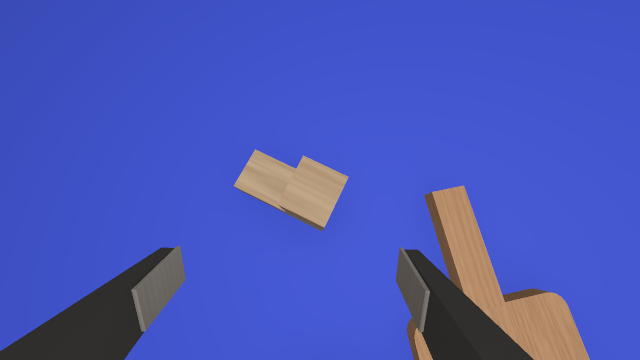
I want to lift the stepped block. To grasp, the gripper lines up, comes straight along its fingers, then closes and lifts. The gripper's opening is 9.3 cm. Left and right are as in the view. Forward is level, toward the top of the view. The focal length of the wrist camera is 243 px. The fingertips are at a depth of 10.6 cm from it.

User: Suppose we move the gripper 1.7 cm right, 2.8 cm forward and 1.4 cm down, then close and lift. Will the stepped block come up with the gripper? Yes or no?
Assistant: No

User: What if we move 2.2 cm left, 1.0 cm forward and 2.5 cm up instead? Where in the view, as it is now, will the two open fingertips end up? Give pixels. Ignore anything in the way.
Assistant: (85, 237) and (355, 239)

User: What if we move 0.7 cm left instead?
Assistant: (168, 262) and (382, 264)

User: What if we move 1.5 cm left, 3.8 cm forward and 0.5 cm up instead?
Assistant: (155, 176) and (361, 178)

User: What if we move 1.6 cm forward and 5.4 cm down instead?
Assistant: (229, 229) and (369, 230)

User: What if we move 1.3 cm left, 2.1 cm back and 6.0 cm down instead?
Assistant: (208, 288) and (351, 289)

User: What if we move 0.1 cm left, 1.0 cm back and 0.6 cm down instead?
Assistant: (185, 285) and (391, 286)

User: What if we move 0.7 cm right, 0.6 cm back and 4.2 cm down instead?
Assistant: (230, 267) and (386, 268)

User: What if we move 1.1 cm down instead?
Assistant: (196, 260) and (389, 262)
